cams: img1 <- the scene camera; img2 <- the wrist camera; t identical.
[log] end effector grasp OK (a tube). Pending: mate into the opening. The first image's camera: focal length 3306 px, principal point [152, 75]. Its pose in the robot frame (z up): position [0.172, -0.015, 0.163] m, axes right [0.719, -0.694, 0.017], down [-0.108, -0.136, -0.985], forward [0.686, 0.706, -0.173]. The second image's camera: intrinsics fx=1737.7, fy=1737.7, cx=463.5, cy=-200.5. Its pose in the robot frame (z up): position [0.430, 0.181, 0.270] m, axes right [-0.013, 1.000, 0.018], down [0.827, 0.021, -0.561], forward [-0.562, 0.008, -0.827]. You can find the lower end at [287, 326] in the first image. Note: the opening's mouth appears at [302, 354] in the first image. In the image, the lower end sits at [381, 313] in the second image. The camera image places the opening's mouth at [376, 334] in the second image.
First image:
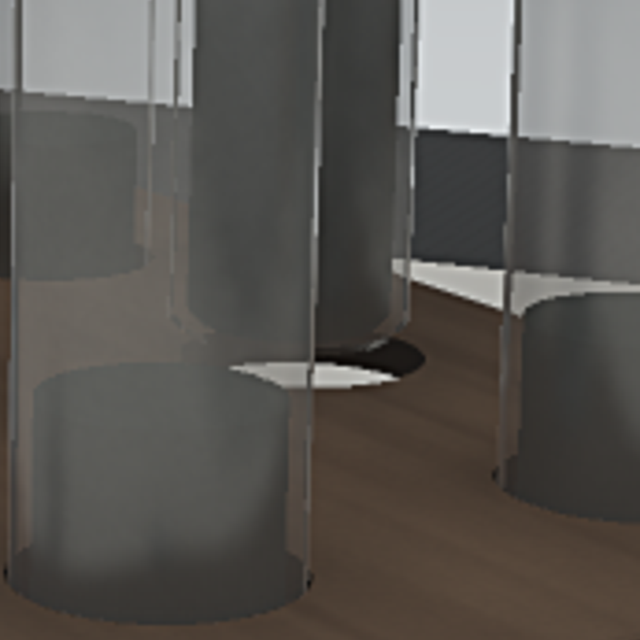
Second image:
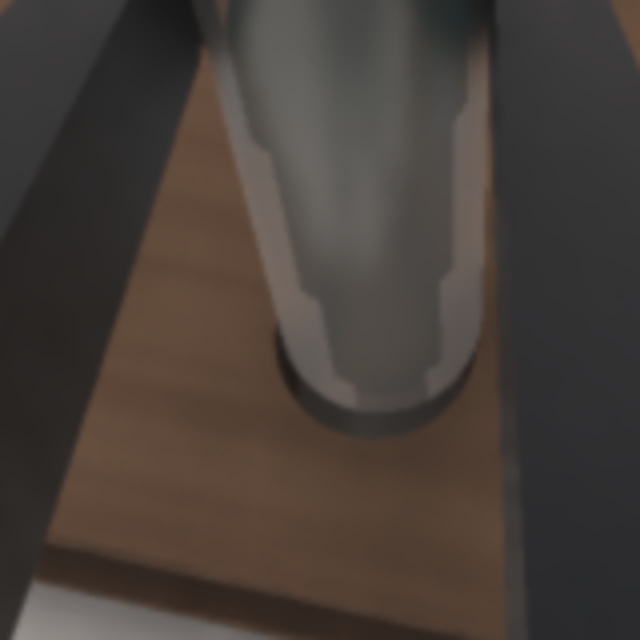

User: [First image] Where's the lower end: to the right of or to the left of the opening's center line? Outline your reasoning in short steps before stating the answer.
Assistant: Lower end at [287, 326], opening at [302, 354]
Gap along the axis ≈ 2.6 mm
Pushed straight in, it lands at [287, 355]
Its miss has a component of 15.3 px to the left
Scale that way ≈ 11.63 px/mm
Offset = 15.3 / 11.63 = 1.3 mm
So: Left
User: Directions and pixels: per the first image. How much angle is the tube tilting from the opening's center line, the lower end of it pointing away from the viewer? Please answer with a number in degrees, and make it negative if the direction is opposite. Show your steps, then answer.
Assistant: Lower end at [287, 326]
10 mm back along its center line: [291, 213]
If it were straight, that would be at [290, 213]
The difference has a component of 0.5 px toward the viewer
At about 2.5 px/mm, that's 0.5 / 2.5 = 0.2 mm
Its back end leans asin(0.2 / 10) = 1° that way, so its lower end points away from the viewer
So: 1
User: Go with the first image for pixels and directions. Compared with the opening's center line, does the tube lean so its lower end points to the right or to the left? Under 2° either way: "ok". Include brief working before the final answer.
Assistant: Lower end at [287, 326]
10 mm back along its center line: [291, 213]
If it were straight, that would be at [290, 213]
The difference has a component of 0.6 px to the right
At about 11.73 px/mm, that's 0.6 / 11.73 = 0.1 mm
Its back end leans asin(0.1 / 10) = 1° that way, so its lower end points to the left
So: ok
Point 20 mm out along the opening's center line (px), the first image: [308, 126]
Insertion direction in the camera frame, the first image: [-0.02, 0.98, 0.17]
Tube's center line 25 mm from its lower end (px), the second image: [371, 223]
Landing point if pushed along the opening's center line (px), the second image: [382, 321]
